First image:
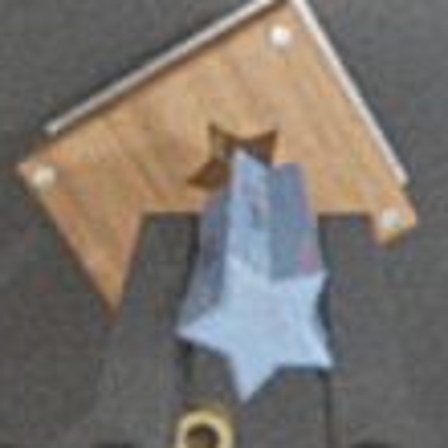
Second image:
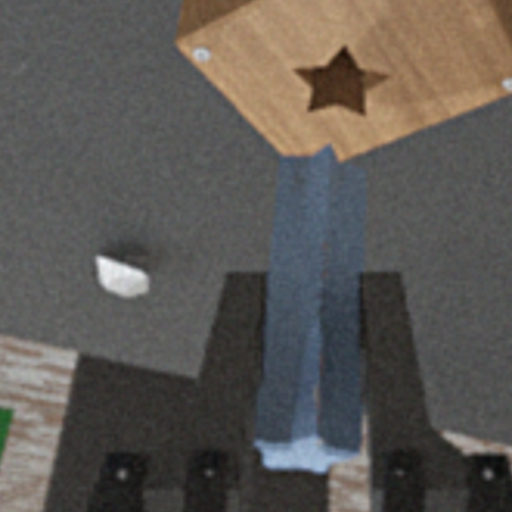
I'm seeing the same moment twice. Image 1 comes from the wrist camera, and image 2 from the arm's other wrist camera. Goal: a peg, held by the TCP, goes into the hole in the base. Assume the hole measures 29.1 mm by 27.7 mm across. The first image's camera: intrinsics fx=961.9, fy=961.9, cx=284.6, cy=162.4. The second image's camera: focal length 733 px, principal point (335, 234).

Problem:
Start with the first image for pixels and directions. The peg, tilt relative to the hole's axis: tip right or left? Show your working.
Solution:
Tip at (257, 195)
50 mm back along its center line: (259, 267)
If it were straight, that would be at (249, 276)
The difference has a component of 9.8 px right
At about 5.81 px/mm, that's 9.8 / 5.81 = 1.7 mm
Its rear end leans asin(1.7 / 50) = 2° that way, so its tip points left
So: Left
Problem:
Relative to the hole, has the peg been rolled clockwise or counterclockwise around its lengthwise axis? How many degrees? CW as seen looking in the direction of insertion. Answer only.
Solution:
8° clockwise
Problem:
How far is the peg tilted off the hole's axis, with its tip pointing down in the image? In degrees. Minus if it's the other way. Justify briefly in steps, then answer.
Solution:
Tip at (257, 195)
50 mm back along its center line: (259, 267)
If it were straight, that would be at (249, 276)
The difference has a component of 9.2 px up in the image
At about 5.47 px/mm, that's 9.2 / 5.47 = 1.7 mm
Its rear end leans asin(1.7 / 50) = 2° that way, so its tip points down in the image
So: 2
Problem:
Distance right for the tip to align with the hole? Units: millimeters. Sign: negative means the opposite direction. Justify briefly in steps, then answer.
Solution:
Tip at (257, 195), hole at (240, 171)
Gap along the axis ≈ 29.4 mm
Pushed straight in, it lands at (260, 162)
Its miss has a component of 21.0 px right
Scale that way ≈ 3.96 px/mm
Offset = 21.0 / 3.96 = 5.3 mm
So: -5.3
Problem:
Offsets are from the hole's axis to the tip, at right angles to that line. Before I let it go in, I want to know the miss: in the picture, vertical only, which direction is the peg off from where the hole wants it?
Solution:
Up
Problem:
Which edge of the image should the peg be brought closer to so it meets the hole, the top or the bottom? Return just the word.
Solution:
bottom
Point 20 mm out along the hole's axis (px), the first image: (236, 193)
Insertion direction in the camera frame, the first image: [0.00, -0.25, 0.97]
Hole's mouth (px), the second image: (339, 84)
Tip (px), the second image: (320, 167)
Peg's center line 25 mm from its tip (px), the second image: (316, 246)
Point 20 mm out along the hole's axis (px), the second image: (340, 135)
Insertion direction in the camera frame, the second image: [0.00, -0.81, 0.58]
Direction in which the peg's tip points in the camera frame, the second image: [0.03, -0.83, 0.55]
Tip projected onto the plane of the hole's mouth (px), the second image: (321, 90)
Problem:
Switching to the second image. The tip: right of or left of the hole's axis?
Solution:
Left
